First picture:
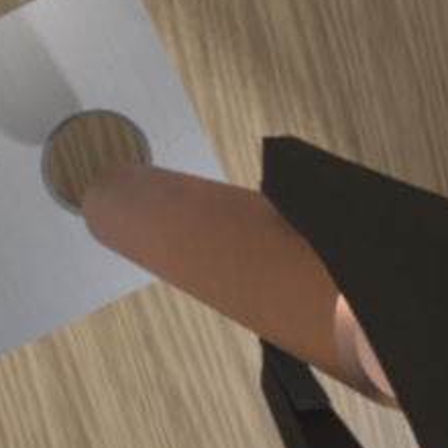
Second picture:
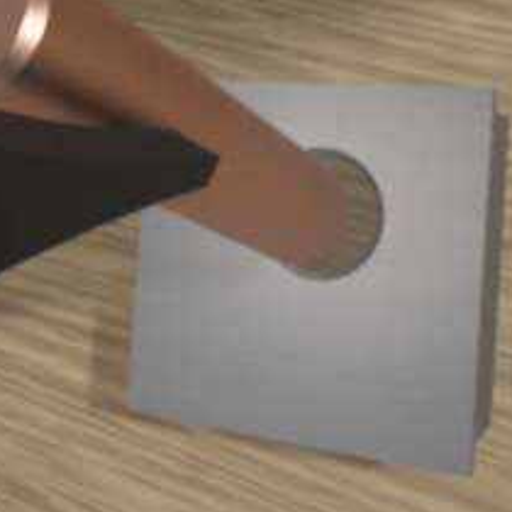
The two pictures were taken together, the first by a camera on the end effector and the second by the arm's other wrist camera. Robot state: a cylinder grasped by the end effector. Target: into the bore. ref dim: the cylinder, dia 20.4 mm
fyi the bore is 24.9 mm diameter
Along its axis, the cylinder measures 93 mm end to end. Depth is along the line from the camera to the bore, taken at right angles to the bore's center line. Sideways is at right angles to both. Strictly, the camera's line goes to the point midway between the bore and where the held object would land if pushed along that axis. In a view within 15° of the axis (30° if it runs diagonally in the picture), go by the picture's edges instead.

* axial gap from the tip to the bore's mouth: 23.1 mm
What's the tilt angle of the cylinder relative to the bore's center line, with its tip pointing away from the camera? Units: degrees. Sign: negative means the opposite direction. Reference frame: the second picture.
-1.5
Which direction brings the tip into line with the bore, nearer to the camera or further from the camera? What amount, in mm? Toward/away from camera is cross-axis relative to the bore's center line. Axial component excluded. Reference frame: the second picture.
4.4 mm further
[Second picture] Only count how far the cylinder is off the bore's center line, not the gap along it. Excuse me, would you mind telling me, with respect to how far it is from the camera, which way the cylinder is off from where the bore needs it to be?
Too near the camera
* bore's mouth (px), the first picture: (96, 164)
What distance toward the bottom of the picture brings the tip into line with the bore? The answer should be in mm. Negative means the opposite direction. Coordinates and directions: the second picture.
0.5
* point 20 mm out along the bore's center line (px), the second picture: (283, 215)
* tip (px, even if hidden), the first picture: (123, 205)
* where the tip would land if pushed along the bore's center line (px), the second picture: (339, 211)
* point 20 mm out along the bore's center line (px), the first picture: (109, 186)
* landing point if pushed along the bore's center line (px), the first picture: (107, 177)
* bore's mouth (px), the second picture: (319, 214)
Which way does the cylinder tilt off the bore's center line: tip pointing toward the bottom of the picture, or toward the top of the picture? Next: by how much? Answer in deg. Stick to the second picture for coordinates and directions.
13.7° down
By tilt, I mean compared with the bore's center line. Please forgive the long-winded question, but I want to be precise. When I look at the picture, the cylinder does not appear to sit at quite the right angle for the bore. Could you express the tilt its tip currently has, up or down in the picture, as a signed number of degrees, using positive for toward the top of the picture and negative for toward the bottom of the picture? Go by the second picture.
-13.7°
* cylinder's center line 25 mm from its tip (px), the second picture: (241, 177)
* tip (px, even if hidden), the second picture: (298, 212)
